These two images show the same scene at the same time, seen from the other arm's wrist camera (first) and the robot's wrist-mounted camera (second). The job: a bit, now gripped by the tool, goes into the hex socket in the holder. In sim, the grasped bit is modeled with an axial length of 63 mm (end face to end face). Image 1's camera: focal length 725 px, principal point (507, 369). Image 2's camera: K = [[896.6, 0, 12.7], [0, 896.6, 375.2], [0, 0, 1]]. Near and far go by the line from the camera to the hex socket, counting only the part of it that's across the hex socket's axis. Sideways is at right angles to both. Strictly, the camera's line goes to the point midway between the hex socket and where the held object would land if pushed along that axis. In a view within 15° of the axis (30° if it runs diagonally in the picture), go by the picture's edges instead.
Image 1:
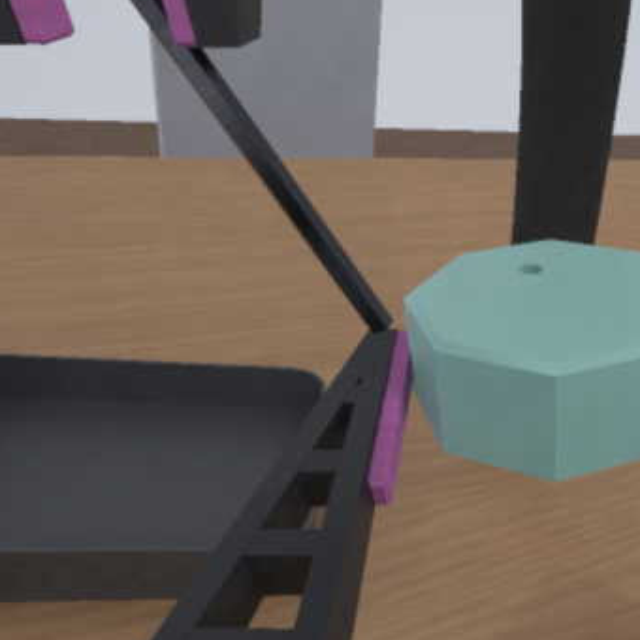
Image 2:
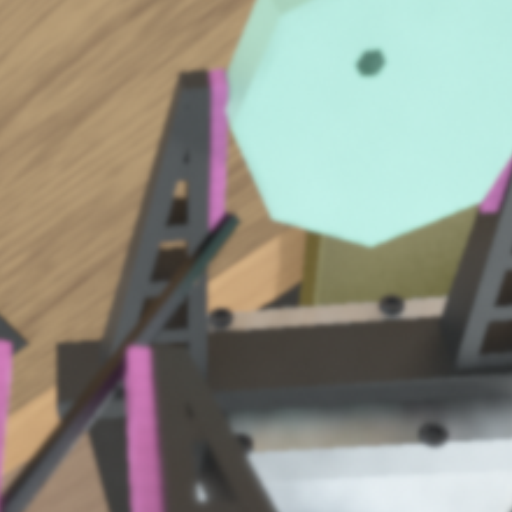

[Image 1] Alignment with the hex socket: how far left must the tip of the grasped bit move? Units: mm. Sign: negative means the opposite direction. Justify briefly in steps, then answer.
Tip at (383, 327), hex socket at (530, 269)
Gap along the axis ≈ 1.3 mm
Pushed straight in, it lands at (384, 336)
Its miss has a component of 148.7 px left
Scale that way ≈ 7.66 px/mm
Offset = 148.7 / 7.66 = 19.4 mm
Answer: -19.4
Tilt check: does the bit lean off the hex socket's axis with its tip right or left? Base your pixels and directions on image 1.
right
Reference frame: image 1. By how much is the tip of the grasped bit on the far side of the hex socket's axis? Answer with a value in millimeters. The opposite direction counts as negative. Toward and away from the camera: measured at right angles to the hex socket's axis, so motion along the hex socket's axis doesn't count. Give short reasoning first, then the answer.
Image 1: tip at (383, 327), hex socket at (530, 269)
Image 2: tip at (231, 220), hex socket at (370, 63)
Let g be the gap along the axis, d the offset away from image 1's camera, and s the offset to the right in image 1
s ≈ -19.4 mm
In image 1 it looks -6.6 mm out along the axis: 0.92 g + 0.39 d + 0.04 s = -6.6
In image 2 it looks 5.8 mm out along the axis: 0.41 g - 0.79 d + 0.46 s = 5.8
Solving: g = 1.3 mm, d = -18.0 mm
Answer: -18.0
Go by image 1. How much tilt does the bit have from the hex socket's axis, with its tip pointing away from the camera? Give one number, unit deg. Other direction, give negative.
-2
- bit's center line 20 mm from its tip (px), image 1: (278, 180)
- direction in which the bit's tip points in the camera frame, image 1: [0.48, 0.75, 0.45]
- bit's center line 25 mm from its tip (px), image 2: (158, 315)
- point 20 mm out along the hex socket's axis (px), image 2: (415, 124)
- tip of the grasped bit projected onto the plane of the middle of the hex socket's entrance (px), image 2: (230, 216)
